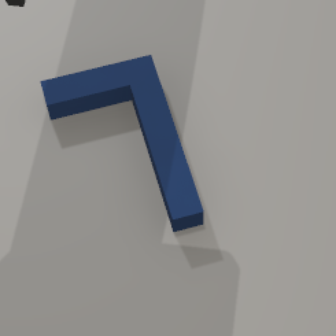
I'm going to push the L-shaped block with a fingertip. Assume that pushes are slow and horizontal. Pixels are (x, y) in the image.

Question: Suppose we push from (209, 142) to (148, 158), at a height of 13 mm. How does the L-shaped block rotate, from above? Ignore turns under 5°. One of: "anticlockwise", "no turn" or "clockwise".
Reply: clockwise
